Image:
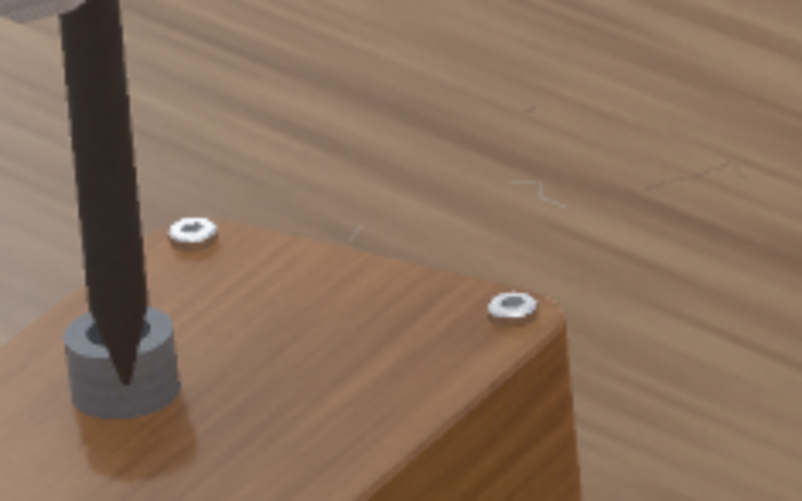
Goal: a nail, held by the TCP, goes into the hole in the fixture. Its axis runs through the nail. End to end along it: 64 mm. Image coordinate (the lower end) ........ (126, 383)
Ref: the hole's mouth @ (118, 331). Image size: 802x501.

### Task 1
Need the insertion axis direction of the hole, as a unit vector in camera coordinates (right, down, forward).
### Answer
[0.11, 0.92, 0.37]

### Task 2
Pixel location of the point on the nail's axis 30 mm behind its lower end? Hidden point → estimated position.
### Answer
(97, 96)

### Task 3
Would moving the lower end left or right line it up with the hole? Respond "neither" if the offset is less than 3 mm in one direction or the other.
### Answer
neither

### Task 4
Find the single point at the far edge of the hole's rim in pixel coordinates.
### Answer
(116, 315)

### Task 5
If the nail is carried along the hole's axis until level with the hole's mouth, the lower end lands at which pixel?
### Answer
(126, 384)

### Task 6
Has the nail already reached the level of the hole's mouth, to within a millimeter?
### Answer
yes

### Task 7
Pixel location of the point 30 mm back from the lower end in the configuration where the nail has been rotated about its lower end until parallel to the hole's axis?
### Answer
(90, 94)

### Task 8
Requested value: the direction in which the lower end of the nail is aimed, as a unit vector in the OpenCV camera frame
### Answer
[0.08, 0.92, 0.38]

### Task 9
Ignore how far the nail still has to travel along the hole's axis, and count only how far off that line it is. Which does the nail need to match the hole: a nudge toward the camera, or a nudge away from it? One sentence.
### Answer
It needs a nudge away from the camera.

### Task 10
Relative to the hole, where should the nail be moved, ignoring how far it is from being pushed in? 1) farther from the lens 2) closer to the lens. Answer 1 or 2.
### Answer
1

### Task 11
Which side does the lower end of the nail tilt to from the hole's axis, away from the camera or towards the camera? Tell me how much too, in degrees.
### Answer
away, 1°

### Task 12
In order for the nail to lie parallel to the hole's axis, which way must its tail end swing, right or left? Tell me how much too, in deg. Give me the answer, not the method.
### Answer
left, 1°
